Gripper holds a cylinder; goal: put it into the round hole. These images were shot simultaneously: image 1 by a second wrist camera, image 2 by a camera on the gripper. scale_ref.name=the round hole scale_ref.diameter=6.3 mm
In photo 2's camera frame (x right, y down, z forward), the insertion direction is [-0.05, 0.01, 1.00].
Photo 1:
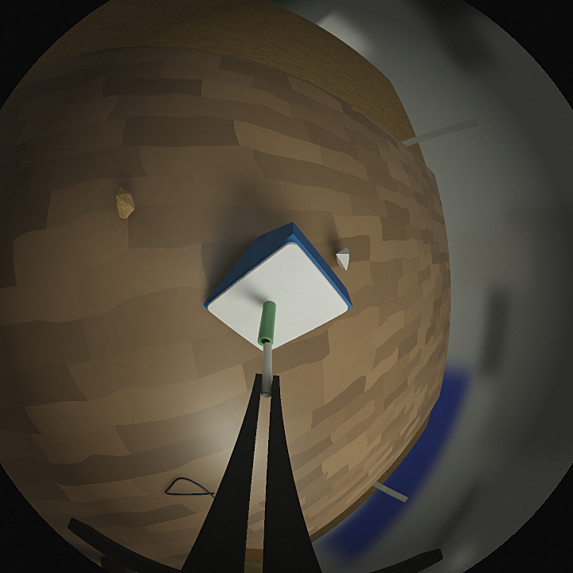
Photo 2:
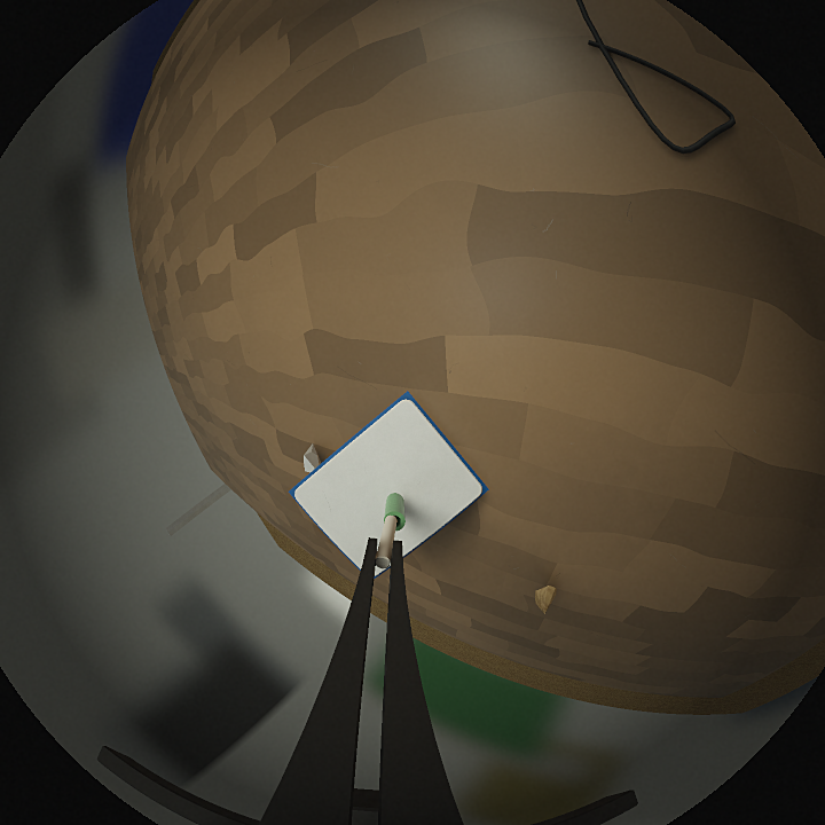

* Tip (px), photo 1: [267, 344]
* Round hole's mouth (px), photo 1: [265, 341]
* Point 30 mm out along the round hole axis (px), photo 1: [260, 378]
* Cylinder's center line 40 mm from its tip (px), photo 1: [266, 393]
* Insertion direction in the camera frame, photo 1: [0.02, -0.58, 0.81]
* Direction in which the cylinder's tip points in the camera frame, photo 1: [-0.04, -0.51, 0.86]
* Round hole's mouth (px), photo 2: [394, 521]
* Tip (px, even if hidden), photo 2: [391, 520]
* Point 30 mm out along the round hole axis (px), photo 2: [394, 544]
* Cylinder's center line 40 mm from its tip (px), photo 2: [382, 561]
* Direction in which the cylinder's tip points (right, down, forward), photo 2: [0.02, -0.07, 1.00]
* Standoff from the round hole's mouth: 1.5 mm
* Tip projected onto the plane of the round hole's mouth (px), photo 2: [391, 519]
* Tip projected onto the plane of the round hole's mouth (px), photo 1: [267, 343]
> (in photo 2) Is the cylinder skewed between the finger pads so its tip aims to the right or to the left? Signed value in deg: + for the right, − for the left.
3
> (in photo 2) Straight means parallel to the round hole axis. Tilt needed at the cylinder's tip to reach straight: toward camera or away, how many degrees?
Away, 5°
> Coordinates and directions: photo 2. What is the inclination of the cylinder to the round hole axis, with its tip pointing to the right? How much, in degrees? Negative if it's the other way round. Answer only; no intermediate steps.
3
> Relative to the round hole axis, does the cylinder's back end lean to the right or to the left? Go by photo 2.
Left
